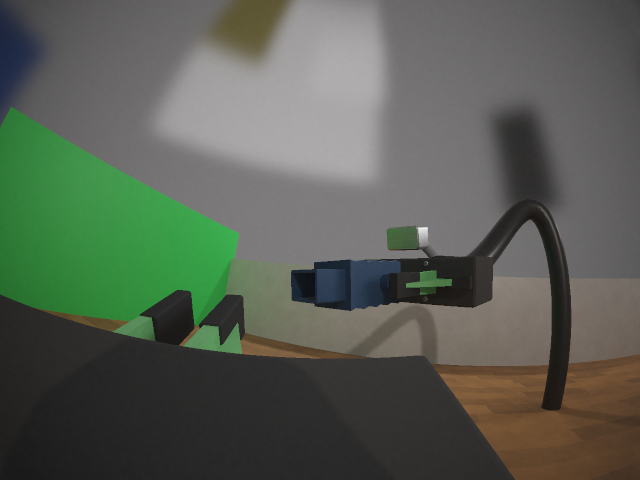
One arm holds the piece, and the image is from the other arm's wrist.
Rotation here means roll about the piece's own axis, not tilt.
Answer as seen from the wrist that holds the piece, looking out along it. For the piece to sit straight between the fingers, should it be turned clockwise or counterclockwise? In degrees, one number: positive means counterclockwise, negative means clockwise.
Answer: 2.5

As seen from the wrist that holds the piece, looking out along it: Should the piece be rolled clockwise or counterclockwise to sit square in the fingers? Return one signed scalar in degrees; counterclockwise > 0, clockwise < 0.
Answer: 2.5

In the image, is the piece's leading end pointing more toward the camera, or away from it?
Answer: Toward
